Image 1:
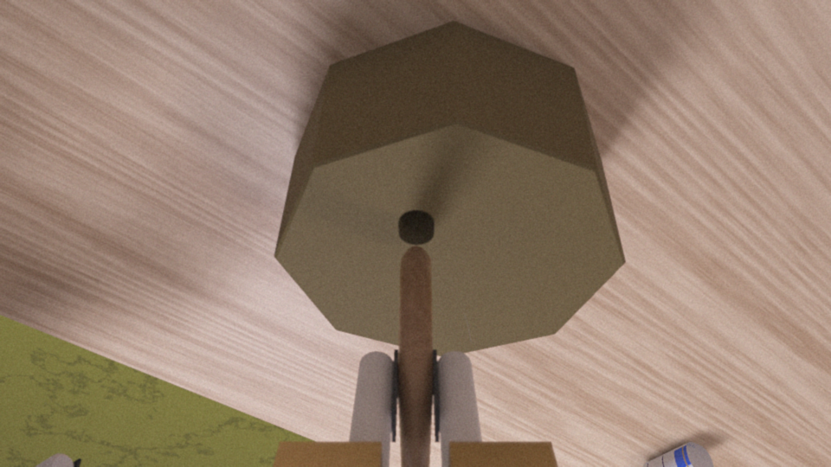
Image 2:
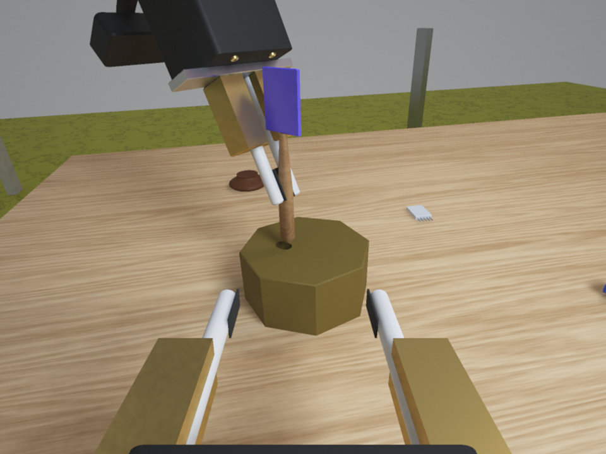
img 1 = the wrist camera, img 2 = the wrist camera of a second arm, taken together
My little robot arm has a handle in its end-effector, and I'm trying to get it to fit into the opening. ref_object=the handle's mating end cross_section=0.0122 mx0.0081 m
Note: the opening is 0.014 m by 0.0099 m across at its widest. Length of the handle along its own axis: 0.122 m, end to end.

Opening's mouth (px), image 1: (416, 227)
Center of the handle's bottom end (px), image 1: (415, 254)
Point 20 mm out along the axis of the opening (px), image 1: (414, 285)
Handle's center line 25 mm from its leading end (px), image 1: (415, 330)
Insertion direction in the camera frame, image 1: [0.02, -0.73, 0.68]
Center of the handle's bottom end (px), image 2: (287, 240)
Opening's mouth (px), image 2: (283, 245)
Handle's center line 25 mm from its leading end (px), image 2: (286, 211)
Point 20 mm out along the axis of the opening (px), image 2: (282, 222)
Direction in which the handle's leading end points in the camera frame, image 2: [0.02, 0.89, 0.46]
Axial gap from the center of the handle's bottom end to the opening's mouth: 5.8 mm
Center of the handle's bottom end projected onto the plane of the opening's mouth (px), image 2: (288, 247)
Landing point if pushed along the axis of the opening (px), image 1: (415, 239)
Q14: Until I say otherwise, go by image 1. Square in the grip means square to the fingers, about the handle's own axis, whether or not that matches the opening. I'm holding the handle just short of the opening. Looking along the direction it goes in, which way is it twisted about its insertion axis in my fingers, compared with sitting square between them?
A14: Clockwise
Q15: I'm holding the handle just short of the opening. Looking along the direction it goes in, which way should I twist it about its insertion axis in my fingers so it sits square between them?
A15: Counterclockwise
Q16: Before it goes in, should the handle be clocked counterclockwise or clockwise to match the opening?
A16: counterclockwise
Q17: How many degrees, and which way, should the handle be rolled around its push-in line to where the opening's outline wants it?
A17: 4° counterclockwise.
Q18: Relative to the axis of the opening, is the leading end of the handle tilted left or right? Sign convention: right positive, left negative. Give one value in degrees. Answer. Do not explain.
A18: -1
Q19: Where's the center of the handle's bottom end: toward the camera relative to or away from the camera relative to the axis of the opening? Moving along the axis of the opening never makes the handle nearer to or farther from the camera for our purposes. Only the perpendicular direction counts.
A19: Away
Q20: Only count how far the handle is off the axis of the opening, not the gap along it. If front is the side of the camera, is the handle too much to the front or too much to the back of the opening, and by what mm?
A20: Too much to the back, 4.5 mm.
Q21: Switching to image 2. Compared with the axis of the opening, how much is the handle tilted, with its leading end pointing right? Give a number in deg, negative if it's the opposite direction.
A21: -1
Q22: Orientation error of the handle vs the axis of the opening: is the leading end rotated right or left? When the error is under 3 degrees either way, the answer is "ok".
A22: ok
